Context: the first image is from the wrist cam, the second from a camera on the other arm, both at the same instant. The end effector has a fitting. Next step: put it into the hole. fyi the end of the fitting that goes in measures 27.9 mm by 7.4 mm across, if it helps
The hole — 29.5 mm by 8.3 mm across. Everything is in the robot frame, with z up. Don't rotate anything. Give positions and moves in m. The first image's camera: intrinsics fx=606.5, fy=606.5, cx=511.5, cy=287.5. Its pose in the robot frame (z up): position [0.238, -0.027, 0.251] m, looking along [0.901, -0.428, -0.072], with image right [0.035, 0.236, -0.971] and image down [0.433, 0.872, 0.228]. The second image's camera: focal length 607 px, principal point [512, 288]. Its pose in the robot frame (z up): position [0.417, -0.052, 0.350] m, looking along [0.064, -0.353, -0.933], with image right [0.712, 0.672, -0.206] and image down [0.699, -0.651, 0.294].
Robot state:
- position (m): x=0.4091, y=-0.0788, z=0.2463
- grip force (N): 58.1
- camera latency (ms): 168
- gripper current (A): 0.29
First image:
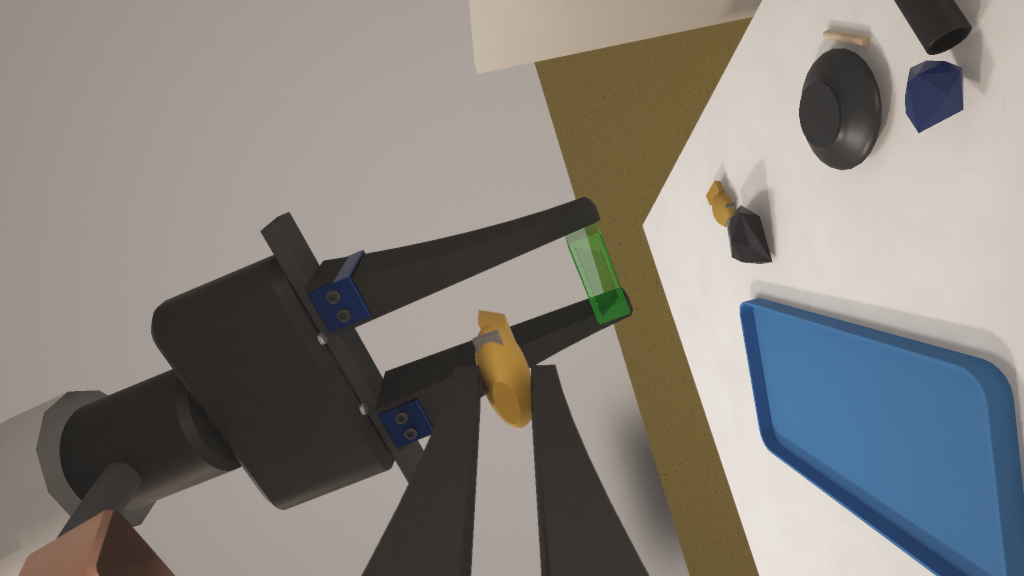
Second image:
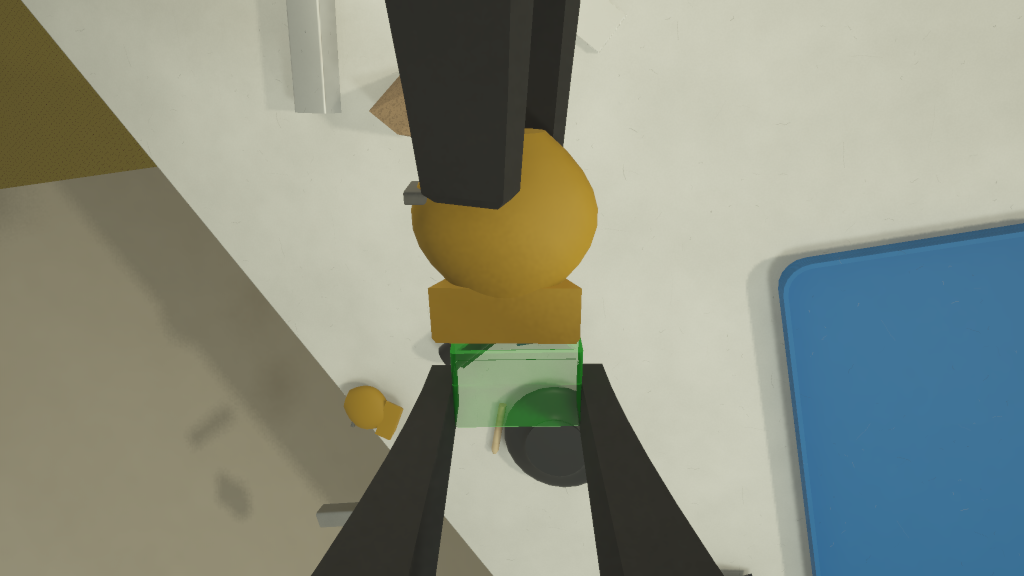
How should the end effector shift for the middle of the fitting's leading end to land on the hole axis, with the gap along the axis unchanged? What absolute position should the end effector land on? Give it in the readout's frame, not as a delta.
x=0.4013, y=-0.0789, z=0.2100
